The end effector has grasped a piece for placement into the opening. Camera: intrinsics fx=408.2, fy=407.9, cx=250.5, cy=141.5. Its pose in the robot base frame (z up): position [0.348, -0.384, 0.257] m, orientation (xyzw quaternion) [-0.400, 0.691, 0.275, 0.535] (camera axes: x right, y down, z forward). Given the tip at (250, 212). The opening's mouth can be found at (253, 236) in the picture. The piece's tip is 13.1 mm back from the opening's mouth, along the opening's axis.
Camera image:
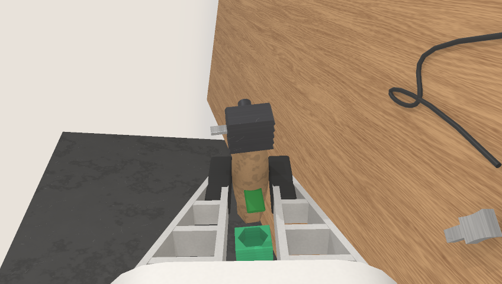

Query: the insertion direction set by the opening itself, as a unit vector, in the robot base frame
[-0.47, 0.85, -0.23]
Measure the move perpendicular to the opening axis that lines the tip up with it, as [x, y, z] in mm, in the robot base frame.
[-2.0, -1.1, 0.1]
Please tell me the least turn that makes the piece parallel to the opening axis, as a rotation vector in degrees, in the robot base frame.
[0, 5, 20]
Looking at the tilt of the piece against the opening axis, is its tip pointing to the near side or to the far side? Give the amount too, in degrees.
Far side, 21 degrees
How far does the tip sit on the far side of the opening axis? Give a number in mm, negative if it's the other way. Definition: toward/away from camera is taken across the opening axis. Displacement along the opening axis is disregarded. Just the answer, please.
2.3
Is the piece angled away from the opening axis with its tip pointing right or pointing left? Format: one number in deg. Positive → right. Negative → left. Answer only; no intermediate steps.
-1
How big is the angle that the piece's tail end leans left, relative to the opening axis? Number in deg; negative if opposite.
-1
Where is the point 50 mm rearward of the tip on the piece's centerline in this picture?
(249, 146)
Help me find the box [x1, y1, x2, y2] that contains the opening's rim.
[238, 227, 267, 246]
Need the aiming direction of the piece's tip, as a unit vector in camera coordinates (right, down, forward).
[0.01, 0.63, 0.78]
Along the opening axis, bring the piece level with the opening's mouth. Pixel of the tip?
(252, 233)
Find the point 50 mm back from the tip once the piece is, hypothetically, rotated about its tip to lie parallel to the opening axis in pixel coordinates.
(244, 117)
